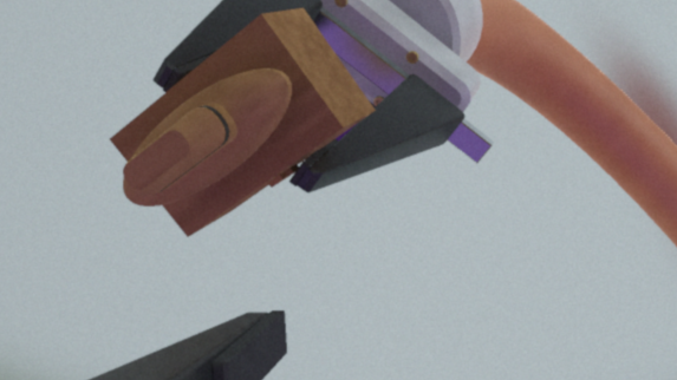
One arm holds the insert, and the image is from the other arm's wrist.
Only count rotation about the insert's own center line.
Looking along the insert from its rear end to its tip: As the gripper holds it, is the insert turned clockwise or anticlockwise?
anticlockwise
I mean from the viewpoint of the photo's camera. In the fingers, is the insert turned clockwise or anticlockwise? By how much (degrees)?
17° clockwise
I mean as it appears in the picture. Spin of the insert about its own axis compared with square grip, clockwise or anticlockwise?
clockwise
